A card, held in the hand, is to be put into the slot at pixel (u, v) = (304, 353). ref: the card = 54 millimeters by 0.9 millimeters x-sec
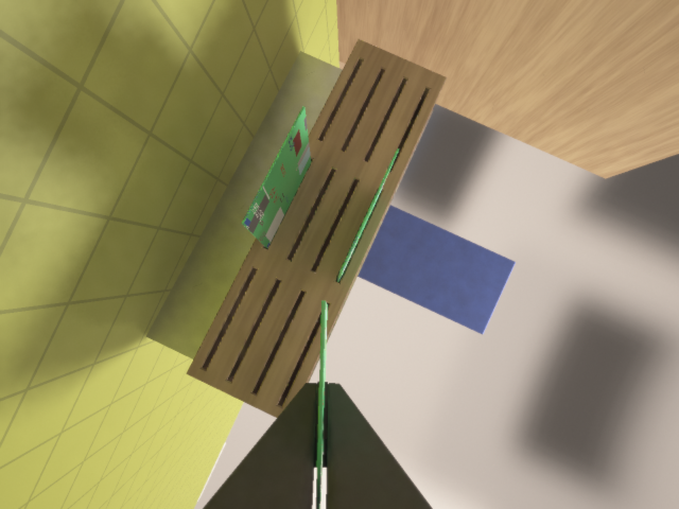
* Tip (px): [324, 366]
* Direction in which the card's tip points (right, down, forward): [-0.03, 0.15, 0.99]
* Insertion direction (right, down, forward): [-0.03, 0.15, 0.99]
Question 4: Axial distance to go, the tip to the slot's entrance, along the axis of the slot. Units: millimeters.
Can't tell exactly from nearly end-on: about 16 to 36 mm. A look from the side would settle it.
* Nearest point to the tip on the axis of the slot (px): [301, 358]
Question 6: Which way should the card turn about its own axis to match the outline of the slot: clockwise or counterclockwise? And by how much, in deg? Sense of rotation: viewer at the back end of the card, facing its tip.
24° clockwise
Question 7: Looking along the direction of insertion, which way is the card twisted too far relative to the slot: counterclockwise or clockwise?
counterclockwise
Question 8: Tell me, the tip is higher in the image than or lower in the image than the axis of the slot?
Lower
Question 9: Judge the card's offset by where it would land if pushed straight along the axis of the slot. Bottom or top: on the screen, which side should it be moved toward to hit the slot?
top
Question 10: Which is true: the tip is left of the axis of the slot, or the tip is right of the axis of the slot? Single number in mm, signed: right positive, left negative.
+10
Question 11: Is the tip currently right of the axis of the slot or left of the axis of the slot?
Right
